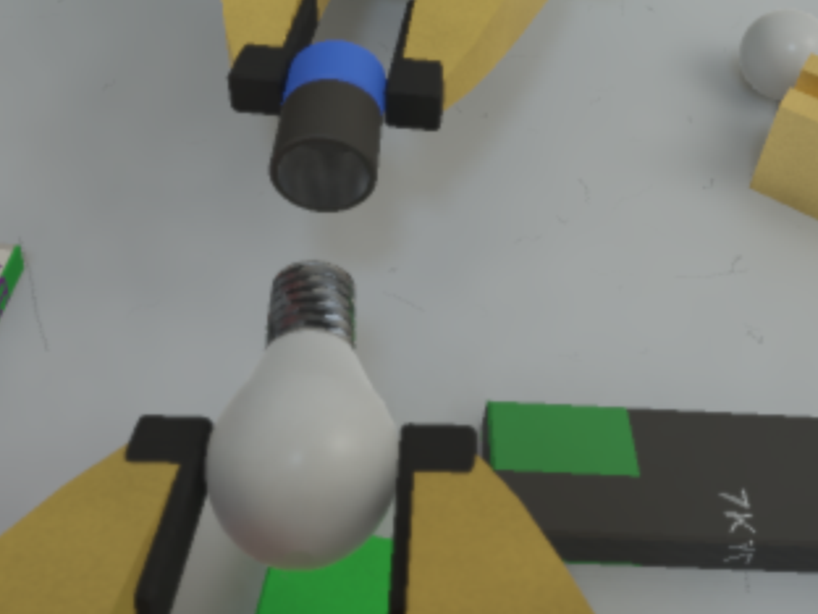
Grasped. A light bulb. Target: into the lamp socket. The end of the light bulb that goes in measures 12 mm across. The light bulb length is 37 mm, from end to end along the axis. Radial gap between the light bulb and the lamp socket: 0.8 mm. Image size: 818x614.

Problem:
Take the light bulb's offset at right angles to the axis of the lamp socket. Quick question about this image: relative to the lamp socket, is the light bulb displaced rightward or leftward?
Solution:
It's displaced rightward.

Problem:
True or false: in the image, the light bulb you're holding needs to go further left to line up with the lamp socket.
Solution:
True

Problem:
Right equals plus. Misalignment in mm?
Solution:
1.0 mm

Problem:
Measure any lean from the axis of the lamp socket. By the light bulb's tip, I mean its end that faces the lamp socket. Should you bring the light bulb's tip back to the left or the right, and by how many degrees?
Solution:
The right, 4°

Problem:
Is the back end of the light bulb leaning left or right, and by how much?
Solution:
Right, 4°

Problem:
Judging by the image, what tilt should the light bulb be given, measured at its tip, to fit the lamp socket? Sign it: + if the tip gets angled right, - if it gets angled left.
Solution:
4°

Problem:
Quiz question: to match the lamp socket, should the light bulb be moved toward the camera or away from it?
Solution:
Toward it
